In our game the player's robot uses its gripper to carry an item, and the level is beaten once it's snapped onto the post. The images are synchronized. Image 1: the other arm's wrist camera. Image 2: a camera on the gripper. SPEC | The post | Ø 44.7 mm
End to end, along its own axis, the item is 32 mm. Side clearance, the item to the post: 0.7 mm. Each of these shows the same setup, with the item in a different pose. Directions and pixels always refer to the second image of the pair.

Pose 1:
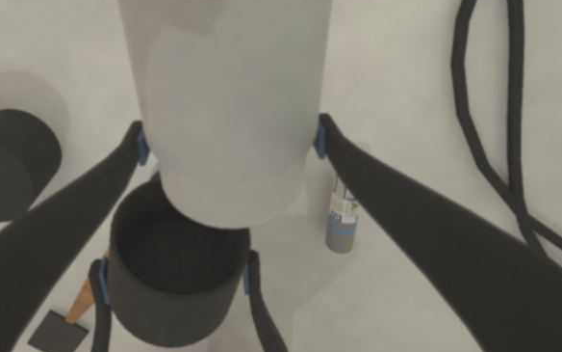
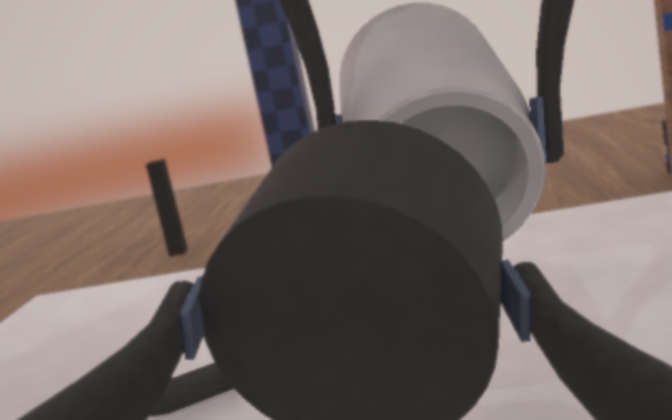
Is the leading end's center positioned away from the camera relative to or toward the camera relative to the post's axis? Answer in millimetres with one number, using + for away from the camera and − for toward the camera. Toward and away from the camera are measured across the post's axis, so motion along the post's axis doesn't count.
-6
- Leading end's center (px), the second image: (376, 236)
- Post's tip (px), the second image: (449, 180)
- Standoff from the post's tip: 28 mm

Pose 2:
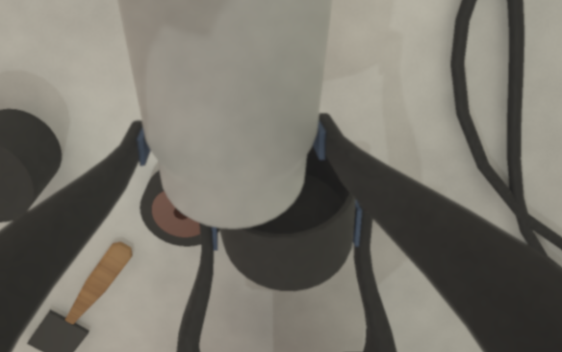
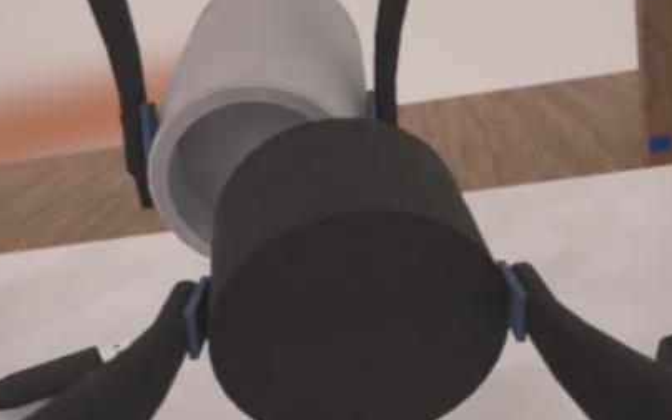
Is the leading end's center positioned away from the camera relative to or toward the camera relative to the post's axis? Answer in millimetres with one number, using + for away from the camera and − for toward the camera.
+4
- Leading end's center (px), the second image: (339, 230)
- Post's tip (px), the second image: (257, 184)
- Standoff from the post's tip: 10 mm

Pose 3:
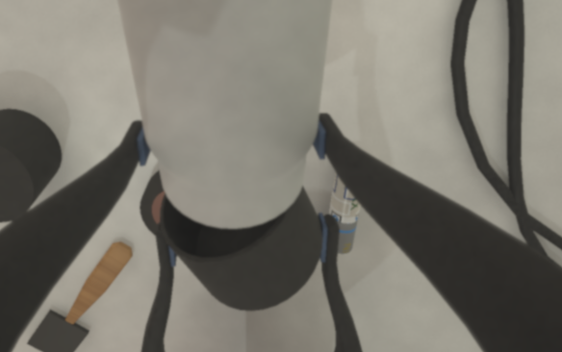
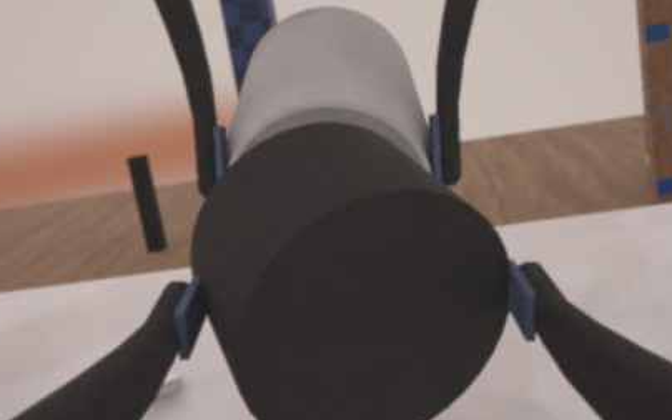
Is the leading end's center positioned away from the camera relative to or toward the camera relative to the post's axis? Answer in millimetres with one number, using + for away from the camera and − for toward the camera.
+2
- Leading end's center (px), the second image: (314, 241)
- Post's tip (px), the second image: (329, 202)
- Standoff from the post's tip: 13 mm

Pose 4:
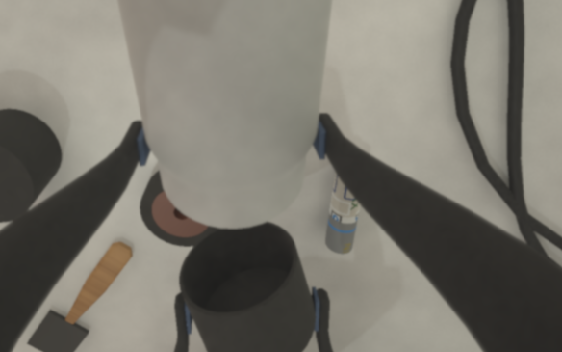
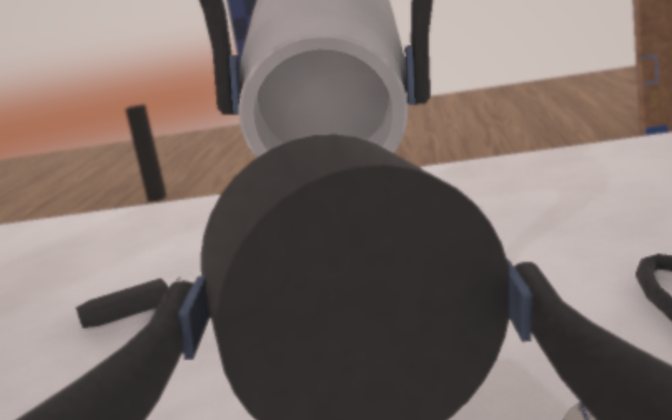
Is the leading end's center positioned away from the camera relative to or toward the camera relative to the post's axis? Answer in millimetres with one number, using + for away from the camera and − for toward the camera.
+3
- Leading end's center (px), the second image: (325, 256)
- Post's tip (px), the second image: (323, 116)
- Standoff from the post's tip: 60 mm

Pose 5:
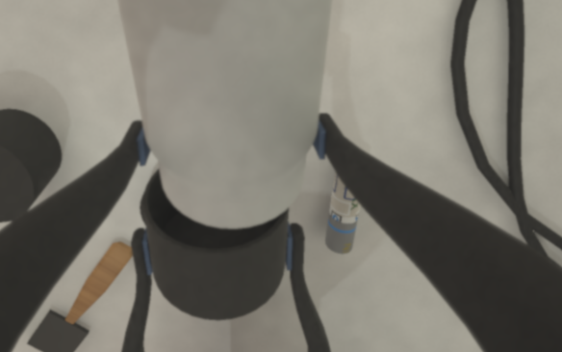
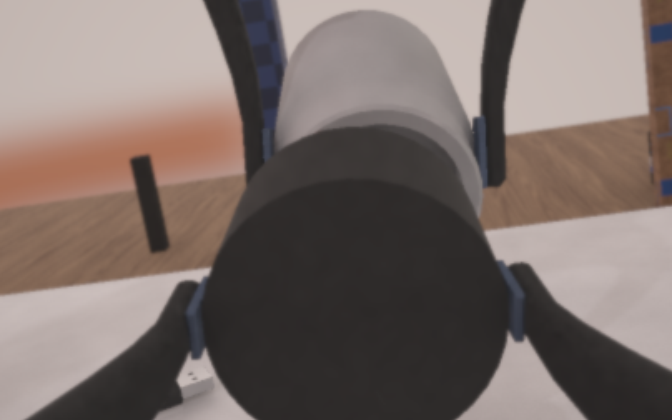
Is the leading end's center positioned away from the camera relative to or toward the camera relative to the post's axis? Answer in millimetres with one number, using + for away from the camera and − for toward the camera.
+2
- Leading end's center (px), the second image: (354, 246)
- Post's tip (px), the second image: (379, 204)
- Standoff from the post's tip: 14 mm

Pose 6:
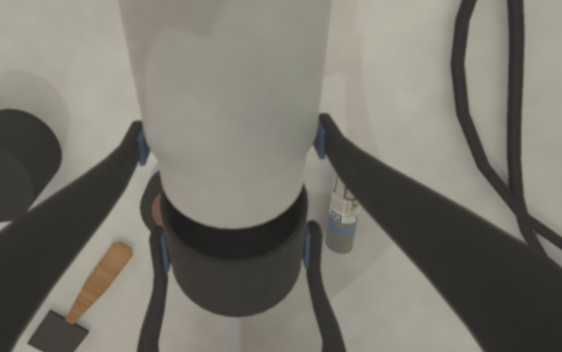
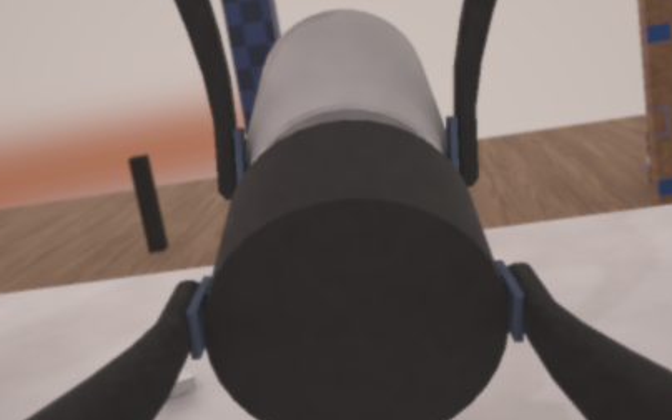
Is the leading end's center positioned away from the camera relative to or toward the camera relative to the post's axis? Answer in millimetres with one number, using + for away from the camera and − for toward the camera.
0
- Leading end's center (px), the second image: (351, 235)
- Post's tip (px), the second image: (349, 203)
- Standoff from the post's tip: 13 mm
